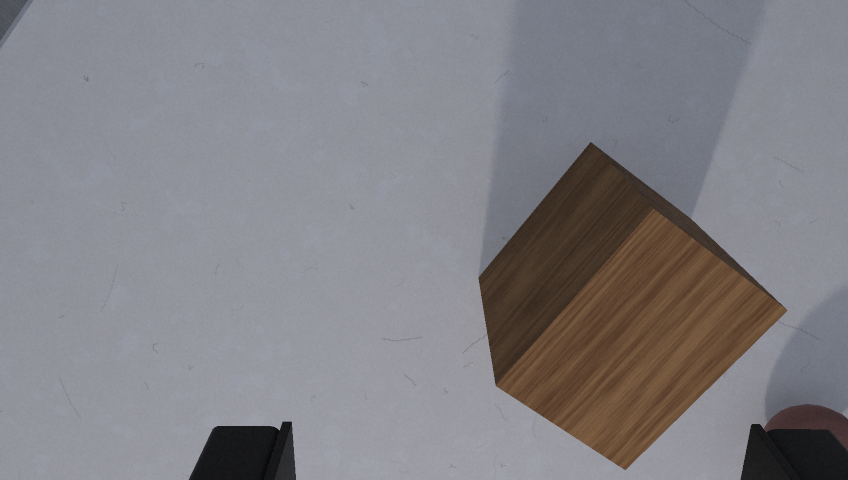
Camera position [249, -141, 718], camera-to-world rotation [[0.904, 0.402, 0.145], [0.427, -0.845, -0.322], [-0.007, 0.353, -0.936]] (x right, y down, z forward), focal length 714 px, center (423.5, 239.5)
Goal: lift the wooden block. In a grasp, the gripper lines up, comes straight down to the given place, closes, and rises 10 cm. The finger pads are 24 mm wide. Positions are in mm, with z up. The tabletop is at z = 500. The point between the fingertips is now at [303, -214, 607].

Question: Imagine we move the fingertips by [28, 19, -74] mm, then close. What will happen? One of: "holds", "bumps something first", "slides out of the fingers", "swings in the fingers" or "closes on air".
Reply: holds

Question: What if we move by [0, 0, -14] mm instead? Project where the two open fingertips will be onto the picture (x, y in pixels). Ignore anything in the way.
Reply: [307, 429] and [712, 431]

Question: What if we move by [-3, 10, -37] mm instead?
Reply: [327, 334] and [688, 336]

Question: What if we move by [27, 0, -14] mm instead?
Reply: [427, 475] and [821, 478]

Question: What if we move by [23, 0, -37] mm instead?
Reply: [412, 407] and [759, 409]

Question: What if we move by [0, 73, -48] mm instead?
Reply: [457, 83] and [840, 84]

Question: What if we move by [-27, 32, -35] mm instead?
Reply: [262, 209] and [652, 211]

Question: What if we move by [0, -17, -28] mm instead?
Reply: [290, 447] and [648, 449]

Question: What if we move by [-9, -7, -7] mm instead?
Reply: [246, 459] and [668, 462]
